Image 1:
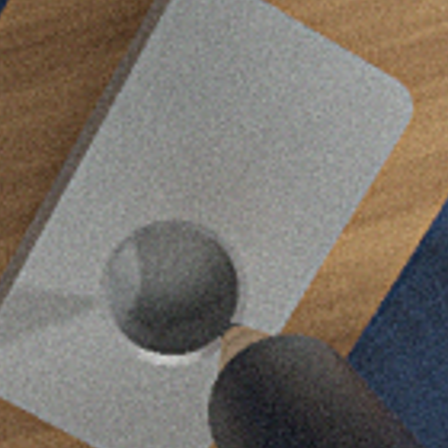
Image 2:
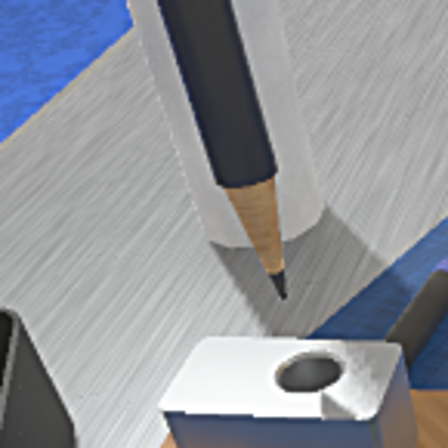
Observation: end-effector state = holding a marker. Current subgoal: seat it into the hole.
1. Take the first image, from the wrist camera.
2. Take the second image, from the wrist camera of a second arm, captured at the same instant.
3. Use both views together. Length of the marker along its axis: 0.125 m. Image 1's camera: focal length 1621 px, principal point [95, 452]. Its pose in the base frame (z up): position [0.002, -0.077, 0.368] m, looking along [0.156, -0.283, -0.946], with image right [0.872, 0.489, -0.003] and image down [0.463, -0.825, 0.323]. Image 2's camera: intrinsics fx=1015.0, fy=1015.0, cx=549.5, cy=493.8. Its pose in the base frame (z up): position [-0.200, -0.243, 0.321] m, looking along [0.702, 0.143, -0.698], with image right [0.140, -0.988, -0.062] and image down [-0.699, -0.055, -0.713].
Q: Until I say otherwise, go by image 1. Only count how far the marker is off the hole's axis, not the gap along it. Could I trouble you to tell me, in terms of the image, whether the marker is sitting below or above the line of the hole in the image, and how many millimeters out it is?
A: Above, 1.0 mm
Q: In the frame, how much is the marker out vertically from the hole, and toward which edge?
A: 1.0 mm, toward the top edge
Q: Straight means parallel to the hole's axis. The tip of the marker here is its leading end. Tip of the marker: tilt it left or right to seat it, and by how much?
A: Right by 5°
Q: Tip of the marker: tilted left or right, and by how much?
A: Left by 5°
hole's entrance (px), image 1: [173, 293]
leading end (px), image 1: [228, 327]
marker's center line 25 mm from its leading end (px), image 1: [262, 377]
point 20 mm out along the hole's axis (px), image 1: [179, 327]
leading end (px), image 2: [284, 298]
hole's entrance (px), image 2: [309, 372]
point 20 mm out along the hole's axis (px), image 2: [294, 318]
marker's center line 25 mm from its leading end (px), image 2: [260, 220]
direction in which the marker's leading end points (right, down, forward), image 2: [0.10, 0.77, 0.63]
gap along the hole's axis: 23.8 mm
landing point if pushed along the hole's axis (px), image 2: [302, 361]
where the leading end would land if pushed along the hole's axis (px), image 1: [216, 287]
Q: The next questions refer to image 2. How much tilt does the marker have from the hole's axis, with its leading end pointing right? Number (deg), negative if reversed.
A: 1
